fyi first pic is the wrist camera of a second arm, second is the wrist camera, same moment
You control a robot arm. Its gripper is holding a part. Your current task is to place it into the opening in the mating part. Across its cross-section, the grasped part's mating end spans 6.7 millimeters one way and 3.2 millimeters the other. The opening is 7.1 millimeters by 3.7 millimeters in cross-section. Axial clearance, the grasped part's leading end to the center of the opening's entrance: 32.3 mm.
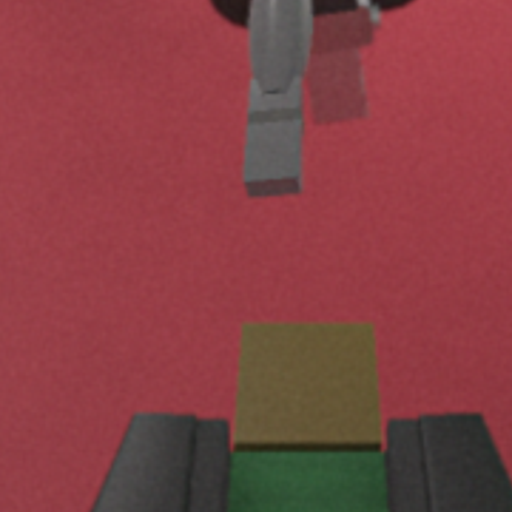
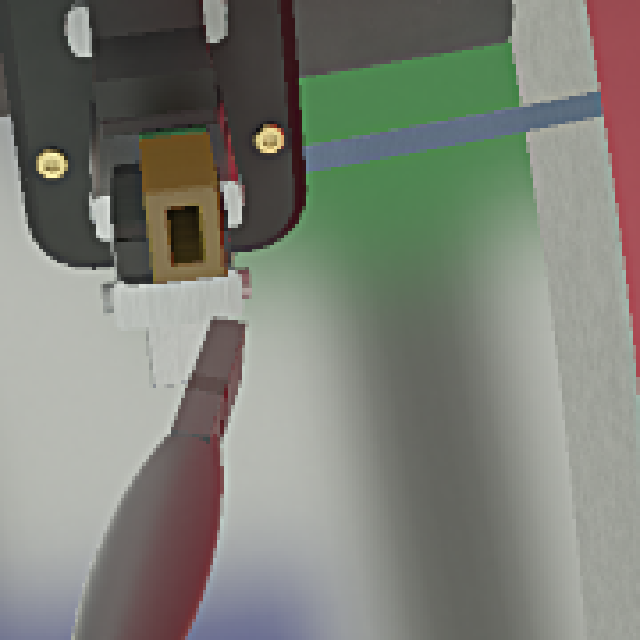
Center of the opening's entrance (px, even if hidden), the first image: [307, 354]
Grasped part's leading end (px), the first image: [272, 187]
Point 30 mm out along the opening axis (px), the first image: [307, 183]
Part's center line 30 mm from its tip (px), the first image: [280, 26]
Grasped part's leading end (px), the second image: [227, 348]
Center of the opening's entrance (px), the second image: [186, 236]
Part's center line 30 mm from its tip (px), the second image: [152, 564]
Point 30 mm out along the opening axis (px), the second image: [205, 376]
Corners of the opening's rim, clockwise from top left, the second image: [166, 210], [199, 206], [204, 262], [172, 265]
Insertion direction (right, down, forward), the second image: [-0.01, -0.32, 0.95]
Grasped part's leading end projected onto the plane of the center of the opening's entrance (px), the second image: [201, 200]
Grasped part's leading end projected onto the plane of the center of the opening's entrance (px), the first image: [263, 370]
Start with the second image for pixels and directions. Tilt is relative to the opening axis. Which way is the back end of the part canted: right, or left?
It's canted left.
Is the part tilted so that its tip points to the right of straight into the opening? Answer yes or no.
yes
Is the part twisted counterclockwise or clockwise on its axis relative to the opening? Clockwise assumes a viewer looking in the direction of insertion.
Clockwise
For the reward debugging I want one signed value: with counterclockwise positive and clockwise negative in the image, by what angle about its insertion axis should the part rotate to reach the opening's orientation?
9°
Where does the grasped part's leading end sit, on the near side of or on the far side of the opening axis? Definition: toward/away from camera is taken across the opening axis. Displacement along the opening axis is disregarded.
Near side
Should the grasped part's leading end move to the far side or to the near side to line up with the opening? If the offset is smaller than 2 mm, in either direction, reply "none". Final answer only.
Far side
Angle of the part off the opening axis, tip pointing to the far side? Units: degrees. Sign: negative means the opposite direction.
0
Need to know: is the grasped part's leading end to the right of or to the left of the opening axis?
Right
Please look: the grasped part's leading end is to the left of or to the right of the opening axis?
Right
